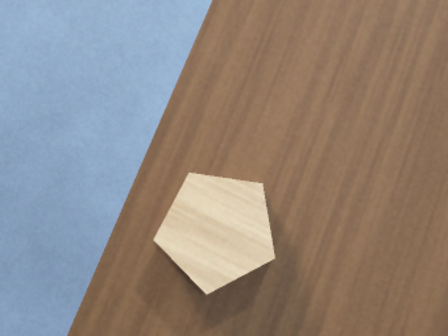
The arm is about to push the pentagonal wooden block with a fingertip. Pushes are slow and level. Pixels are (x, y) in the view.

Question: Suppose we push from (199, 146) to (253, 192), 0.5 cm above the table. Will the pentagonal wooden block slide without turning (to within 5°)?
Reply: No.
